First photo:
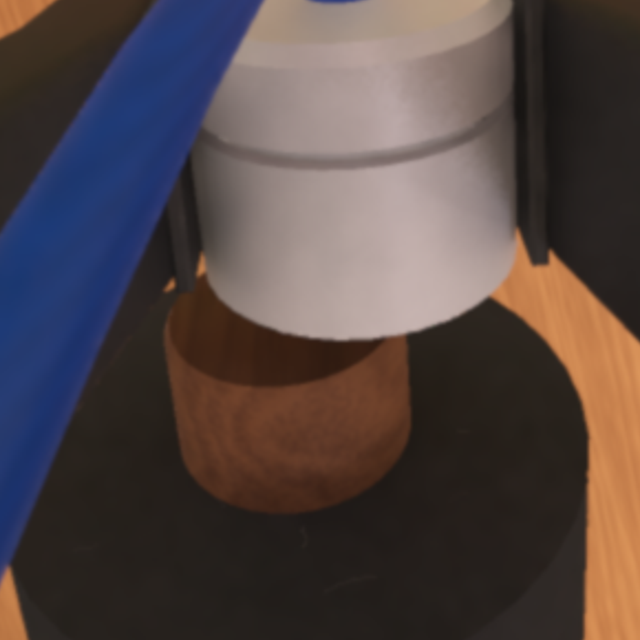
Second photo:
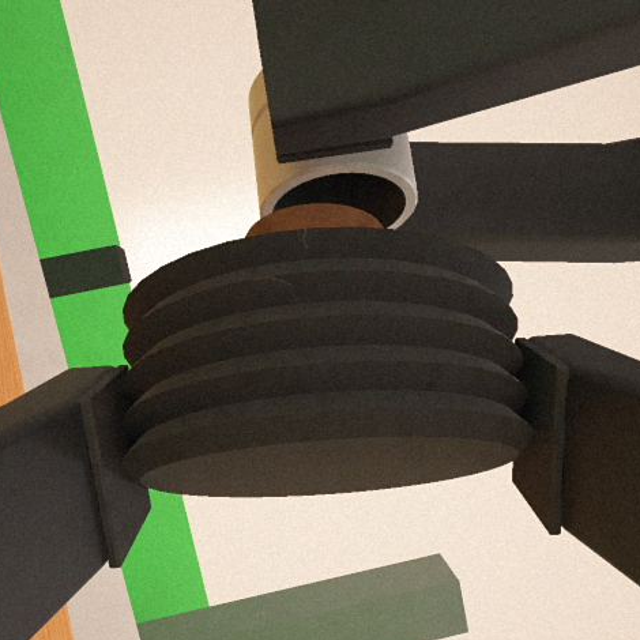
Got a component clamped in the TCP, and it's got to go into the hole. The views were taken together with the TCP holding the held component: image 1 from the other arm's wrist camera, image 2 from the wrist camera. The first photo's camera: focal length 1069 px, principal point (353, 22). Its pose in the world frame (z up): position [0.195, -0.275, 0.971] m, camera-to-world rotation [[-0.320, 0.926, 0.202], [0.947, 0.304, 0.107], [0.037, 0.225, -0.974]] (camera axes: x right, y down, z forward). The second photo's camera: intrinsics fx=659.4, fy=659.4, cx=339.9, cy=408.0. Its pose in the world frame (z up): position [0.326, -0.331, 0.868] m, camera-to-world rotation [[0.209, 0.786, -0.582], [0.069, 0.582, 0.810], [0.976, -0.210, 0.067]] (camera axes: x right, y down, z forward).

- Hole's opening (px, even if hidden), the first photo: (360, 248)
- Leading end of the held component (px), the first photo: (283, 308)
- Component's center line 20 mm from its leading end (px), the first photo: (300, 469)
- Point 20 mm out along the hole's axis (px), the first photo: (374, 432)
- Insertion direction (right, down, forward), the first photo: [-0.07, -0.94, -0.33]
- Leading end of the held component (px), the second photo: (314, 240)
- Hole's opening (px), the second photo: (339, 212)
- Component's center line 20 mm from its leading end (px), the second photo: (323, 360)
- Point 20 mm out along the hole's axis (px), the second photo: (353, 319)
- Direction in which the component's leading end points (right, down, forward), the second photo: [-0.07, -0.97, 0.23]
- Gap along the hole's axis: 9.0 mm
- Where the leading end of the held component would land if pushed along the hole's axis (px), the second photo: (308, 190)
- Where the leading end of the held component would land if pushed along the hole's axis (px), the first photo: (275, 226)
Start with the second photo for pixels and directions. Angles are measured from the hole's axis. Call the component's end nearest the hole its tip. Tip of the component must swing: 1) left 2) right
1
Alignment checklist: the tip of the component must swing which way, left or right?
left
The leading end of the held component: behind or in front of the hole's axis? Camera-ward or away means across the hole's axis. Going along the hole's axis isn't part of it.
In front
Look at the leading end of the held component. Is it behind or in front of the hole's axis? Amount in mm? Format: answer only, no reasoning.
8.0 mm in front
